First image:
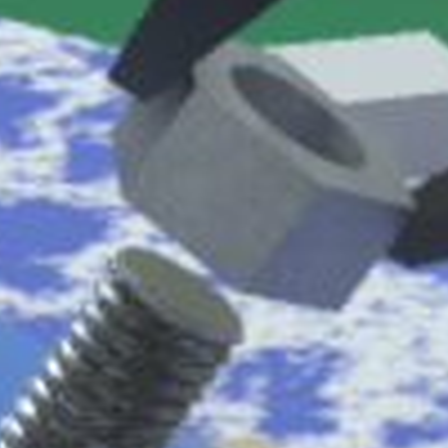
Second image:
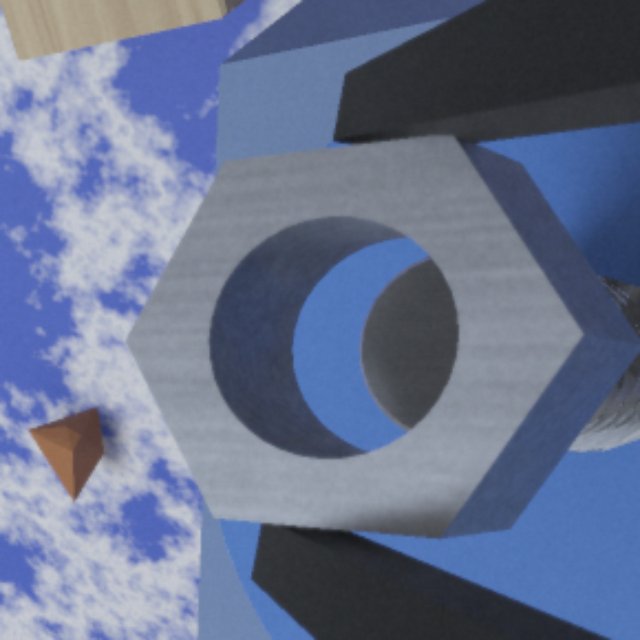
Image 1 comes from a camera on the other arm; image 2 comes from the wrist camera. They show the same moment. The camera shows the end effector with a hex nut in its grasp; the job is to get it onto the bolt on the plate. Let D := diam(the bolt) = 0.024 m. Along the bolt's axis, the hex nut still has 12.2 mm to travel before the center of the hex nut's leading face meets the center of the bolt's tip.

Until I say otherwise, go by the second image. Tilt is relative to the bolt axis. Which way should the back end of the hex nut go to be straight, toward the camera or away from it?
Away from the camera, by 5°.
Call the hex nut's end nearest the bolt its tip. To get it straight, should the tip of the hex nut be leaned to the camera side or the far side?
Lean it 5° to the camera side.
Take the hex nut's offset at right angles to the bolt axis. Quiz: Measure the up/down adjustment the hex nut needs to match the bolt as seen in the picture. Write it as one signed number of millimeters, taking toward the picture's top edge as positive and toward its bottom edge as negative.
+0.9 mm
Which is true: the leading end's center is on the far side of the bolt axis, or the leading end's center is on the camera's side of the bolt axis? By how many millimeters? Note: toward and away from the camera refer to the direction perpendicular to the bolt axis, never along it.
0.1 mm to the far side
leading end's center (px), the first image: (223, 222)
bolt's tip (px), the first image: (183, 290)
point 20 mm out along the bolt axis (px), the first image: (257, 184)
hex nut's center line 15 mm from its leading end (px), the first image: (278, 144)
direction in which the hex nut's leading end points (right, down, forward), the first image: [-0.57, 0.75, 0.35]
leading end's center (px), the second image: (403, 347)
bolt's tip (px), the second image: (455, 346)
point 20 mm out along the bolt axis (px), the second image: (371, 334)
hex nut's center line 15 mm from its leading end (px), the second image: (347, 340)
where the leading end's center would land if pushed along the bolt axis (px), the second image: (453, 354)
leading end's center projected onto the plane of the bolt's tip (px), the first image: (178, 286)
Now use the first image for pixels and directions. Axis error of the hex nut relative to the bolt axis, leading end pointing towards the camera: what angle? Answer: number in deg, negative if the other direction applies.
-5
